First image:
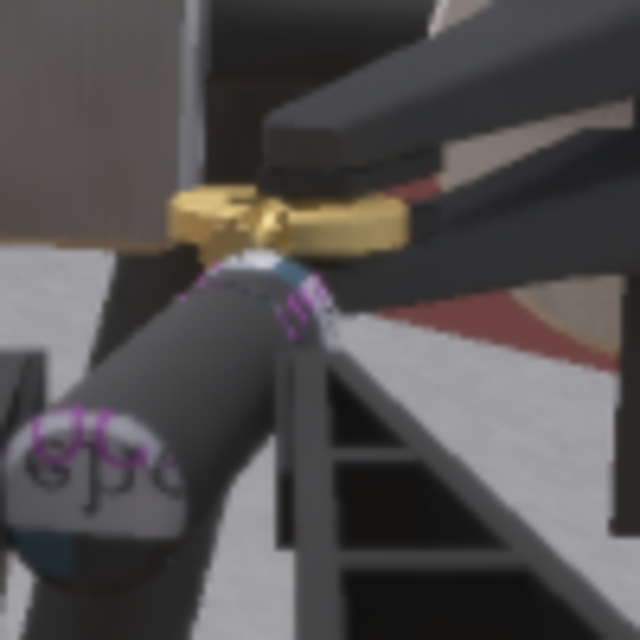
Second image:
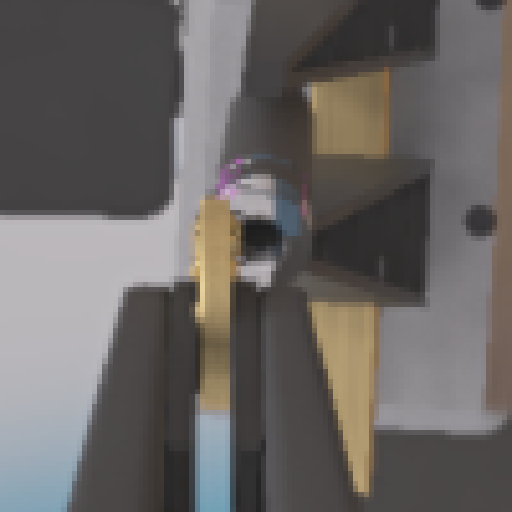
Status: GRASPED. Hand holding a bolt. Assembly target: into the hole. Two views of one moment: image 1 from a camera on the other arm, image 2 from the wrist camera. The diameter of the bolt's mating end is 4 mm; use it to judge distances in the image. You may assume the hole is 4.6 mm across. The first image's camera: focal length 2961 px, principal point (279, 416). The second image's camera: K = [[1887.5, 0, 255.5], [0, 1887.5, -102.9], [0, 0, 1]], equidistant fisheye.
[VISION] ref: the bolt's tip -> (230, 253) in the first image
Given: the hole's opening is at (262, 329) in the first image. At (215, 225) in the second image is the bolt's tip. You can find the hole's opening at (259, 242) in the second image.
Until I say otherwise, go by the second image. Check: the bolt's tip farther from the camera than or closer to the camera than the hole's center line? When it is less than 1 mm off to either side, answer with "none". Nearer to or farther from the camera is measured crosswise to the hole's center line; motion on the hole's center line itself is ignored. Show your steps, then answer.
Tip at (215, 225), hole at (259, 242)
Gap along the axis ≈ 4.5 mm
Pushed straight in, it lands at (217, 209)
Its miss has a component of 27.3 px closer to the camera
Scale that way ≈ 10.52 px/mm
Offset = 27.3 / 10.52 = 2.6 mm
=> closer
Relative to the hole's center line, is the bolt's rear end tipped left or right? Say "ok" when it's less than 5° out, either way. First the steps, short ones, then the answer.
Tip at (215, 225)
20 mm back along its center line: (214, 310)
If it were straight, that would be at (200, 309)
The difference has a component of 13.9 px right
At about 13.03 px/mm, that's 13.9 / 13.03 = 1.1 mm
Its rear end leans asin(1.1 / 20) = 3° that way, so its tip points left
=> ok
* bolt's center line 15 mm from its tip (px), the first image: (278, 224)
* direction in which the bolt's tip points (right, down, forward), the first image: [-0.20, 0.18, -0.96]
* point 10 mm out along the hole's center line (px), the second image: (255, 281)
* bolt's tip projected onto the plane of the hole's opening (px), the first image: (214, 266)
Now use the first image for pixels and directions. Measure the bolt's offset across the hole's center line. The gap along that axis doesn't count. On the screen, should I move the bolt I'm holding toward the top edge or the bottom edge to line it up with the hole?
bottom
